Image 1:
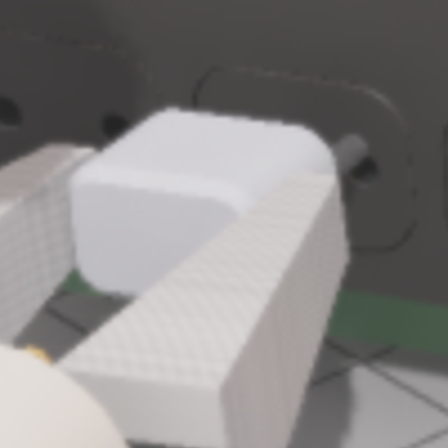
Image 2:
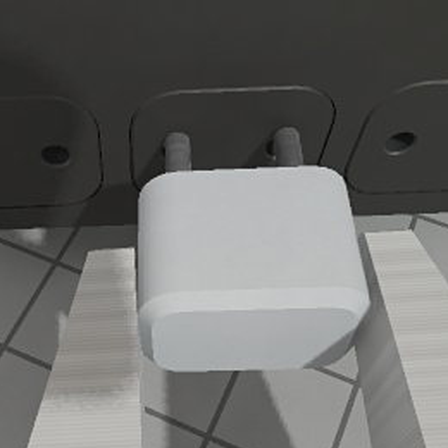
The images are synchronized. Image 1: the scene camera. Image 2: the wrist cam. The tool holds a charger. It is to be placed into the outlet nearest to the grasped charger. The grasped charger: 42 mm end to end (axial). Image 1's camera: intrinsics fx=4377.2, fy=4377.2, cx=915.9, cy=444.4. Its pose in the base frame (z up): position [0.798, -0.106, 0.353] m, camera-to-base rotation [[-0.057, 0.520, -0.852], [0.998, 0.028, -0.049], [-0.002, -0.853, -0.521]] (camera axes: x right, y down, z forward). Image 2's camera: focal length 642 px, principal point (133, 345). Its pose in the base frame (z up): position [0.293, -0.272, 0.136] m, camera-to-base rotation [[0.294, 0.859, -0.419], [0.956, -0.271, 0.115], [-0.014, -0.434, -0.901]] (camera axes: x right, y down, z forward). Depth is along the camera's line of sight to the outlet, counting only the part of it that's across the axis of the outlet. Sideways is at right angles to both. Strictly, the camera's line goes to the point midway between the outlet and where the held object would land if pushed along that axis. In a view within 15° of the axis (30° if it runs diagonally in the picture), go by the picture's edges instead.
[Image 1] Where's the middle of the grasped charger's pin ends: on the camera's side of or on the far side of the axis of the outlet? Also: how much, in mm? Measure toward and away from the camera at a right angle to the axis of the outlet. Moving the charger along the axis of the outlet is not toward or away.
3.0 mm to the camera's side
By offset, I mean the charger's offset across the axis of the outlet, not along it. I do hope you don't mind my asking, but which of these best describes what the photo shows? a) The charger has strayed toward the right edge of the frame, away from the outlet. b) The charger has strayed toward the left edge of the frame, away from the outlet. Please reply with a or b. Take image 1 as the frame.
b
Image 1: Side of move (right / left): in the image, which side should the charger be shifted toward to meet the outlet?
Right
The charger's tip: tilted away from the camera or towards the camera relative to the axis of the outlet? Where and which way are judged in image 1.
Away
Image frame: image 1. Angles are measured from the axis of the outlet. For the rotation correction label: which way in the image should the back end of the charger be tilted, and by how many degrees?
Right, 5°
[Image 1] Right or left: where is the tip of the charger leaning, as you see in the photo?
right
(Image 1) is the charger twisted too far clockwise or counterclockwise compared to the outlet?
counterclockwise
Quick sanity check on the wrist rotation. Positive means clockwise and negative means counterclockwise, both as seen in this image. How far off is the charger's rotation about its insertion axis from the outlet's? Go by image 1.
-3°
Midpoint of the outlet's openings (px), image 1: (303, 160)
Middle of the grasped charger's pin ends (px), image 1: (299, 139)
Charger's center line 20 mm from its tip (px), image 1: (235, 188)
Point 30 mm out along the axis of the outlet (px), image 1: (215, 251)
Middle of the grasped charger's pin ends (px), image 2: (231, 137)
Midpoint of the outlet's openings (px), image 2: (227, 150)
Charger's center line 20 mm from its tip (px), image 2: (239, 224)
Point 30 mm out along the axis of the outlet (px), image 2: (246, 292)
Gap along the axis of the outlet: 0.7 mm
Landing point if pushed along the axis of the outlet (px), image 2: (230, 134)
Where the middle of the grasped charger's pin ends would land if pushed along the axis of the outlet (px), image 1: (301, 137)
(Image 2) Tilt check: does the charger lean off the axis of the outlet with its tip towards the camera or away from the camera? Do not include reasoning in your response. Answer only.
Away
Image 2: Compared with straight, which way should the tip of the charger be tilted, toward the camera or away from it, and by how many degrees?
Toward the camera, 5°
